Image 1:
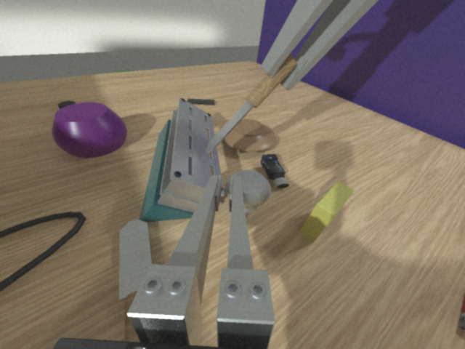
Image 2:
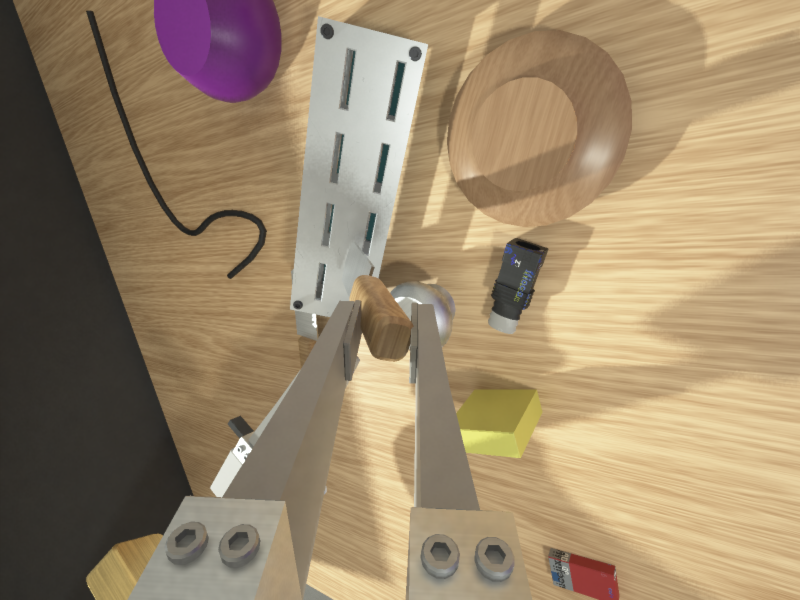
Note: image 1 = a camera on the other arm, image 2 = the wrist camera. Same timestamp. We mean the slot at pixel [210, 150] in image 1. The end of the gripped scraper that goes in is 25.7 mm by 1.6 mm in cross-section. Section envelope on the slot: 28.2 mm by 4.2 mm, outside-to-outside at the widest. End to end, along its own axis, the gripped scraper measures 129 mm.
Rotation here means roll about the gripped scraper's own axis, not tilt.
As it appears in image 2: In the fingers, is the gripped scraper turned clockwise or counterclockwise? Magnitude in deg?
Clockwise, 16.4 degrees
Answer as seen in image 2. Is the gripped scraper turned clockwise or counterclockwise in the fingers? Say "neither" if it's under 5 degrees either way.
Clockwise
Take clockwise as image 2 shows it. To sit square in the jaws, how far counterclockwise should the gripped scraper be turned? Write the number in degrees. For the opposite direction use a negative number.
16.4
